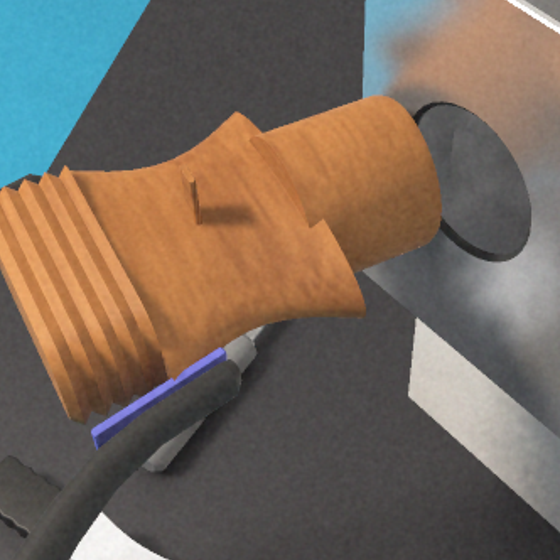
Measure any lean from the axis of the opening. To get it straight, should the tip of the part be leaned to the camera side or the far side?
Lean it 9° to the far side.
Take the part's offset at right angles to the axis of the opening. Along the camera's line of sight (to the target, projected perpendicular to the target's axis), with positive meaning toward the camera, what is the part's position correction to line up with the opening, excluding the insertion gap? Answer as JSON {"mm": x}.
{"mm": 10.7}
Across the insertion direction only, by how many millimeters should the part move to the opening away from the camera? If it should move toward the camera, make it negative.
-10.7 mm
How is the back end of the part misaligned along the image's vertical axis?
Tilted up
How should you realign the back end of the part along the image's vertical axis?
Tilt it down
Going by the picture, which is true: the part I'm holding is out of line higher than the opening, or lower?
higher
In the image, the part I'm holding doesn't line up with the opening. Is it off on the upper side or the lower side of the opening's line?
upper
